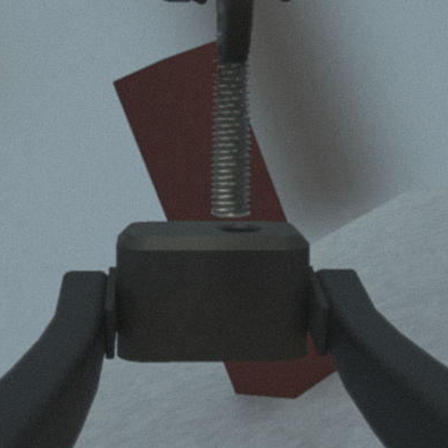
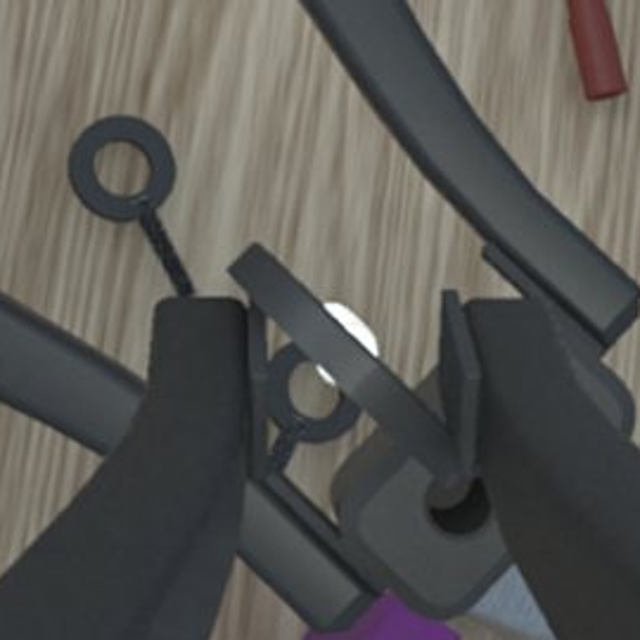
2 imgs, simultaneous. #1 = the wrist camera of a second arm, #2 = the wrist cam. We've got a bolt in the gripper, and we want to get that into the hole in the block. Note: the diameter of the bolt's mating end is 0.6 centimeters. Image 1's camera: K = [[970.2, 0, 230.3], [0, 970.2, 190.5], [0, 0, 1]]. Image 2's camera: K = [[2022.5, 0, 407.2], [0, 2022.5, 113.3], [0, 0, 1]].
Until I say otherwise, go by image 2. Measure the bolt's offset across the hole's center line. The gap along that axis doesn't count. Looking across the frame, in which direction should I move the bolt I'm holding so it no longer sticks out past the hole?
To the right.

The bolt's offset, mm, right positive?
-14.2 mm

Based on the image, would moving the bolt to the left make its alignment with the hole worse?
Yes

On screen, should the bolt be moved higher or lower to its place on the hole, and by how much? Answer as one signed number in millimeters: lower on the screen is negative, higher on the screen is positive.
-18.5 mm
